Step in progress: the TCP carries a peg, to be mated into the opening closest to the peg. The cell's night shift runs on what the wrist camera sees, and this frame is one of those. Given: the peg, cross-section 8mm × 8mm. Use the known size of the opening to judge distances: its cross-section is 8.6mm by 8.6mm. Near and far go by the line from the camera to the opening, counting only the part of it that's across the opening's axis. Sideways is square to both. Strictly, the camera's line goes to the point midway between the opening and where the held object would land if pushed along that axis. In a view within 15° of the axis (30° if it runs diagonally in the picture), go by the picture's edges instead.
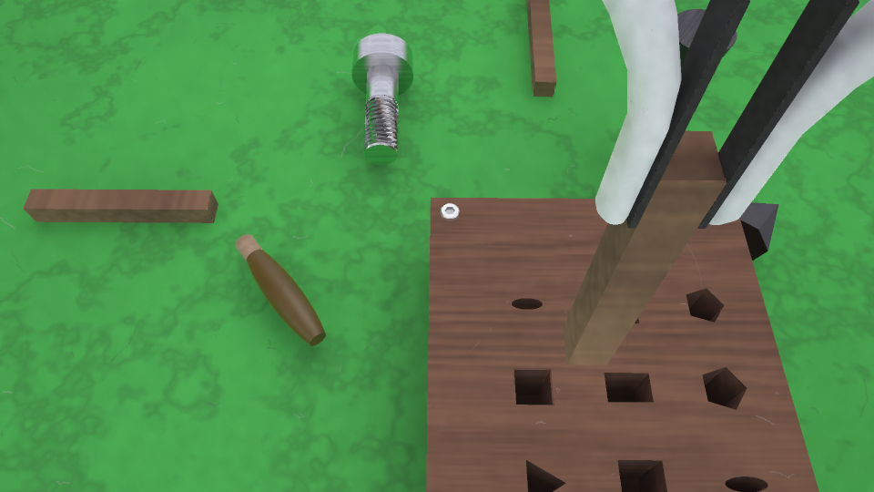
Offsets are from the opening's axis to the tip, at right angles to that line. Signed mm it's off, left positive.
-6 mm
